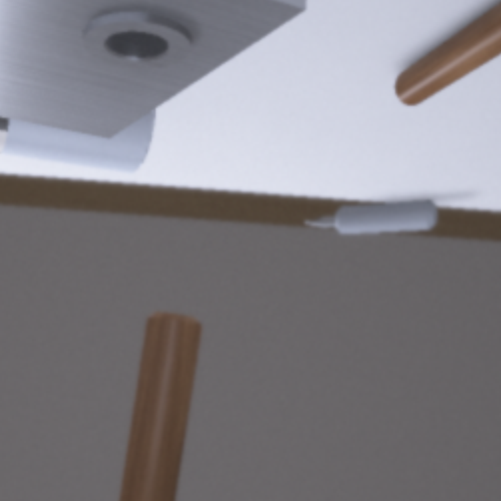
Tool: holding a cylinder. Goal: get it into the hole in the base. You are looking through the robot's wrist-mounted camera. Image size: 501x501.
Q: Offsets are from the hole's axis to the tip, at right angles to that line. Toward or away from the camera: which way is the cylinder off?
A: Toward the camera

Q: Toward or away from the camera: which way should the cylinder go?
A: Away from the camera

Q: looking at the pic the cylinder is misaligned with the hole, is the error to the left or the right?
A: to the right

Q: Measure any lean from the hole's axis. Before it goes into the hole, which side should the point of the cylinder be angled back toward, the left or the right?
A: It should be angled back toward the left.

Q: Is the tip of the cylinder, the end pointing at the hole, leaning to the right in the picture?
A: Yes
